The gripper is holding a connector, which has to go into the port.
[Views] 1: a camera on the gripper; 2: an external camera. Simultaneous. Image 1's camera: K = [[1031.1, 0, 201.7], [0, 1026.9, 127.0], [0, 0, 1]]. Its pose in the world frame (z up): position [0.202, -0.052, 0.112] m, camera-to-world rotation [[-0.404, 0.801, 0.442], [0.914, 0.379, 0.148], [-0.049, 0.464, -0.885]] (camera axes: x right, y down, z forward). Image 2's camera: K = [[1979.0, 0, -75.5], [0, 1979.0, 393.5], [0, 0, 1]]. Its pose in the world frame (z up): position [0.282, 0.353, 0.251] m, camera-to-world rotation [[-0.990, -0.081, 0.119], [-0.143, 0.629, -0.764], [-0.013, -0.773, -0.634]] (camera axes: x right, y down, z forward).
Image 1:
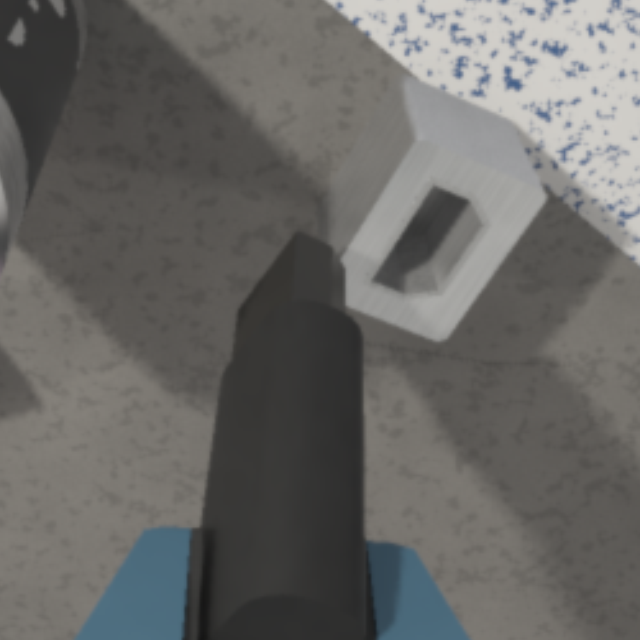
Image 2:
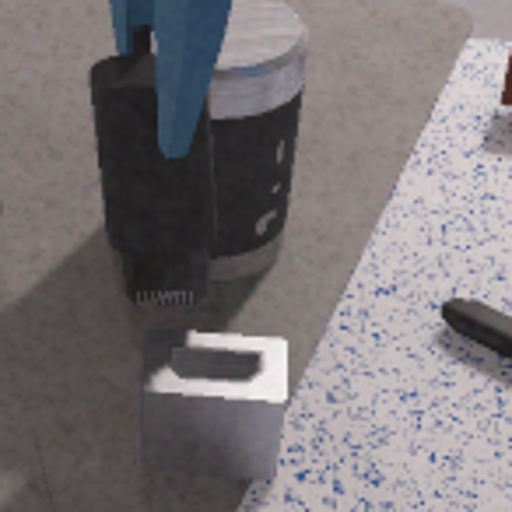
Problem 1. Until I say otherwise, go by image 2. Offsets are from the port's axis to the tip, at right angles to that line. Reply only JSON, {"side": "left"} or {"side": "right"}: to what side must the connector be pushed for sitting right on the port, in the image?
{"side": "right"}
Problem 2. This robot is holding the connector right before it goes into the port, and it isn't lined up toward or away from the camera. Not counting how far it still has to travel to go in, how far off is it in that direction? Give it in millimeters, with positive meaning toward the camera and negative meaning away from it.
-17 mm
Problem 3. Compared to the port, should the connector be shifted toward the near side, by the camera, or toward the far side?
Toward the near side, 17 mm.
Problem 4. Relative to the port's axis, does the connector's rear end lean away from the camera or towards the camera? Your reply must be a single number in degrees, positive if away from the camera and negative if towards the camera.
1
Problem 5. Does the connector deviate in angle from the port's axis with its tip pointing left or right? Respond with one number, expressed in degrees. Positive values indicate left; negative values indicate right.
-8
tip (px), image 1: (295, 282)
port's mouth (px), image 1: (430, 246)
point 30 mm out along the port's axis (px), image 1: (466, 380)
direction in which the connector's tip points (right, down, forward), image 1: [0.12, -0.56, 0.82]
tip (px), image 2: (167, 293)
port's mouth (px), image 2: (215, 364)
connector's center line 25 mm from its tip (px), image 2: (159, 199)
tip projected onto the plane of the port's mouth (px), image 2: (166, 313)
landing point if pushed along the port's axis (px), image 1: (294, 261)
